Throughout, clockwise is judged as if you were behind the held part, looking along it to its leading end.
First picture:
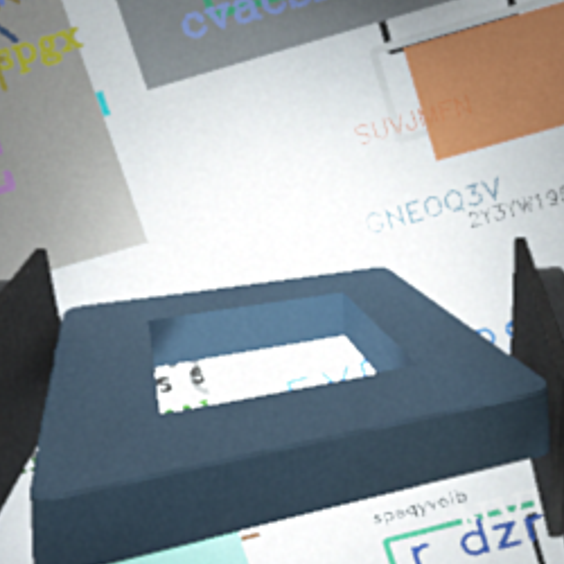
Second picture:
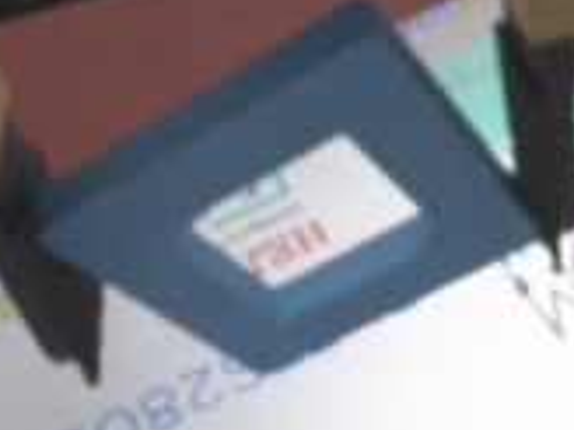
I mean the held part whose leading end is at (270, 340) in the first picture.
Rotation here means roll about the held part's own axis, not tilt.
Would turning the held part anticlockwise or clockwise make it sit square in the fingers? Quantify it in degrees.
21° anticlockwise
